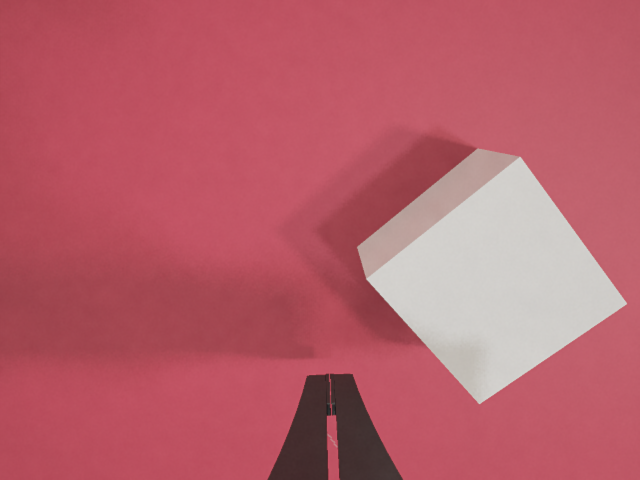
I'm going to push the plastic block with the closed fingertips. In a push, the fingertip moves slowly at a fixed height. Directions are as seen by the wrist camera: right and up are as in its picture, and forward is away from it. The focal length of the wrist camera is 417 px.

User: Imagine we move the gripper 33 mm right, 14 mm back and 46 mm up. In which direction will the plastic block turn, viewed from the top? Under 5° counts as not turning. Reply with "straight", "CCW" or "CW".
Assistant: CW

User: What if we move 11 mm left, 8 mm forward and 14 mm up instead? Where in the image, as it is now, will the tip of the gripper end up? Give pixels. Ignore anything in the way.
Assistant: (296, 331)

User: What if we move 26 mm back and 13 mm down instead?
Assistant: (332, 461)
